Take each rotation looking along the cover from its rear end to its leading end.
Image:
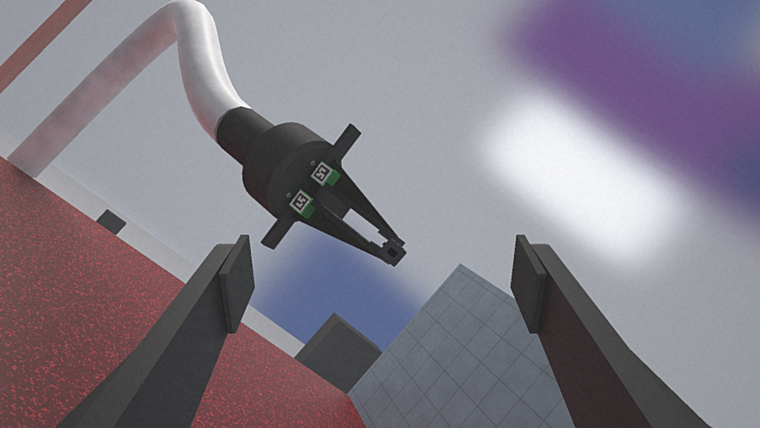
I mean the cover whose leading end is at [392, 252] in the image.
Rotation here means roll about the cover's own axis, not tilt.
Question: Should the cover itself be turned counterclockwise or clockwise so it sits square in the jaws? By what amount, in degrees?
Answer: Clockwise, 4.6 degrees

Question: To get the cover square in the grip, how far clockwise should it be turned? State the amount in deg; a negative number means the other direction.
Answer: 4.6
